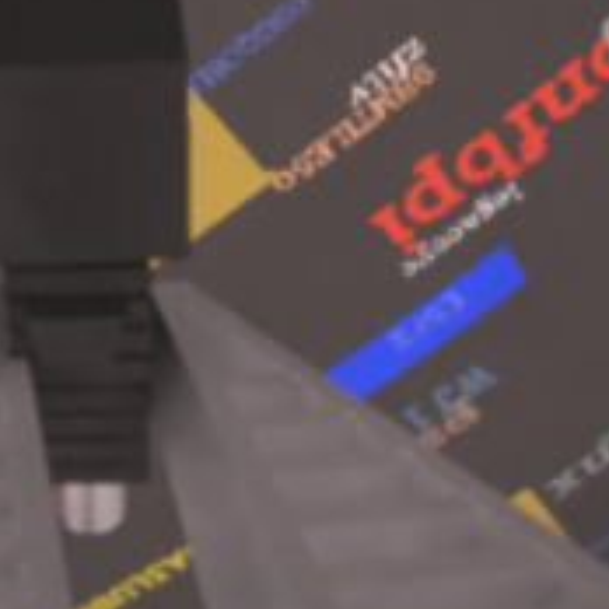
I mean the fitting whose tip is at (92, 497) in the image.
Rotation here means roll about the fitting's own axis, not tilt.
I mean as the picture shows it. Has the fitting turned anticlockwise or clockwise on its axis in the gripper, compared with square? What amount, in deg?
7° clockwise

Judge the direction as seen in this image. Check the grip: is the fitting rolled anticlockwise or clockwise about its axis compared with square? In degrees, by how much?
7° clockwise
